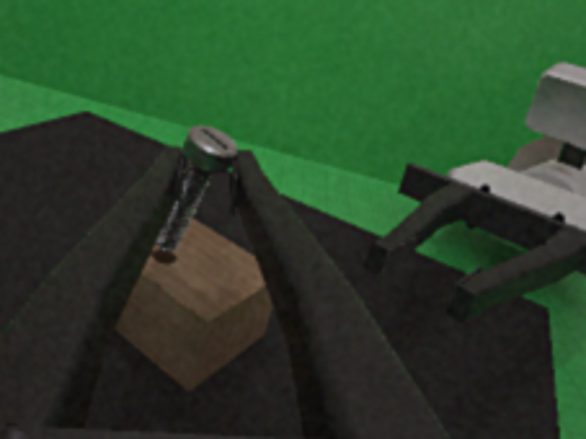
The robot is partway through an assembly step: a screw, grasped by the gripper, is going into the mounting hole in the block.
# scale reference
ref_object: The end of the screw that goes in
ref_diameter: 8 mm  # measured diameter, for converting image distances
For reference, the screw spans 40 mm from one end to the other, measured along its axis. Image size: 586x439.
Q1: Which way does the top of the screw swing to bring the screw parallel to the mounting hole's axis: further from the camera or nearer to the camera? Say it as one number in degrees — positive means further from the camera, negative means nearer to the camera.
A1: 4.8
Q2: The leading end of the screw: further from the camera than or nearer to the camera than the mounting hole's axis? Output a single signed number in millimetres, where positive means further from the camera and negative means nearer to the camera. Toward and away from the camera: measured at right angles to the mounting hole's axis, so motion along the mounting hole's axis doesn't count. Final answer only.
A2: -3
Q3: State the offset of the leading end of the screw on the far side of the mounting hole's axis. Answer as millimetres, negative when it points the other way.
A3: -3
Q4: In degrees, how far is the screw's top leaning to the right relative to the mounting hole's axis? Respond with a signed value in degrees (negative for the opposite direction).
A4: 10.2
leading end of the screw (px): (166, 243)
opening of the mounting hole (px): (164, 256)
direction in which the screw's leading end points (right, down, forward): [-0.38, 0.82, 0.42]
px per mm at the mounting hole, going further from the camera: 1.7
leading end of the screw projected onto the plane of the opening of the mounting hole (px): (162, 261)
